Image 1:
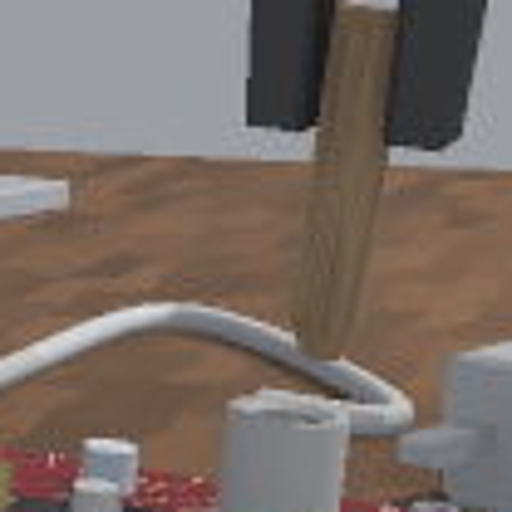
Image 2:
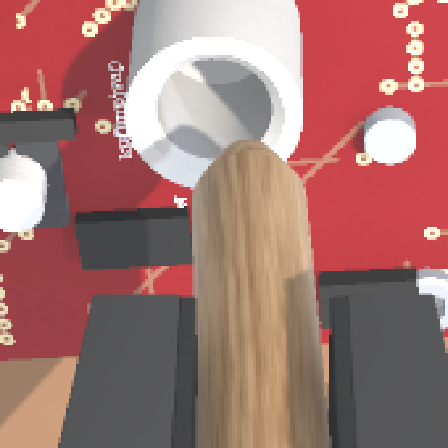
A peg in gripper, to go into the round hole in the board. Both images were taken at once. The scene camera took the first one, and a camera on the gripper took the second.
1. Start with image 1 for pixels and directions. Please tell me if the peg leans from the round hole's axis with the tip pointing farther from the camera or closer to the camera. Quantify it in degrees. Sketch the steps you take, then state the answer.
If it were straight, the peg would be seen about 79° from end-on
It's seen about 79° from end-on
Its rear end leans 79 - 79 = 0°
=> 0°
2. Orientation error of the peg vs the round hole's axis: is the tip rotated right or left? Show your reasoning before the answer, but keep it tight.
Tip at x=318, y=356
30 mm back along its center line: x=356, y=118
If it were straight, that would be at x=347, y=117
The difference has a component of 9.3 px right
At about 8.27 px/mm, that's 9.3 / 8.27 = 1.1 mm
Its rear end leans asin(1.1 / 30) = 2° that way, so its tip points left
=> Left
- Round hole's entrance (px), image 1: x=289, y=411
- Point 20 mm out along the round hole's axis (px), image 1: x=308, y=253
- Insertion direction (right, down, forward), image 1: [-0.11, 0.99, 0.11]
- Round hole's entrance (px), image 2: x=214, y=116
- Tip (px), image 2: x=247, y=164
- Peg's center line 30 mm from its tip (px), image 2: x=260, y=393
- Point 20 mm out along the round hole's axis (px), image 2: x=209, y=251
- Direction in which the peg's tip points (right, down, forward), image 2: [-0.04, -0.64, 0.77]
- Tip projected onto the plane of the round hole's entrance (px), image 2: x=247, y=117
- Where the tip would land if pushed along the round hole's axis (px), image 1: x=311, y=415
